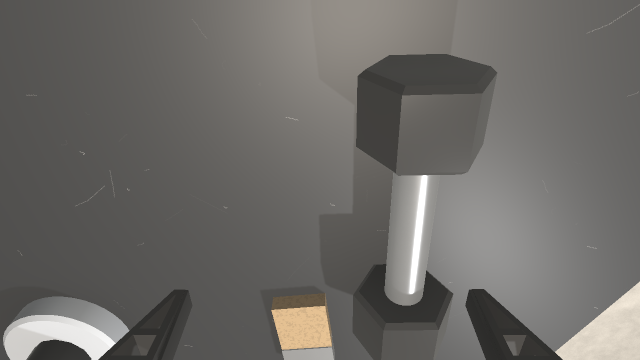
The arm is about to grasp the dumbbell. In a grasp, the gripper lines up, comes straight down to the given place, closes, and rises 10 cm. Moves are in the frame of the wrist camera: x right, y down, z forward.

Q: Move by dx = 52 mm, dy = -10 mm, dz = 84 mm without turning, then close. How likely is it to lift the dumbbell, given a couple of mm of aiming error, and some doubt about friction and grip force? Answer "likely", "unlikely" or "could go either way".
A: could go either way

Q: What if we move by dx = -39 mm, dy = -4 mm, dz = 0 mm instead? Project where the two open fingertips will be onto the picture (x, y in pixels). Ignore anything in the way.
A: (81, 287) and (356, 286)
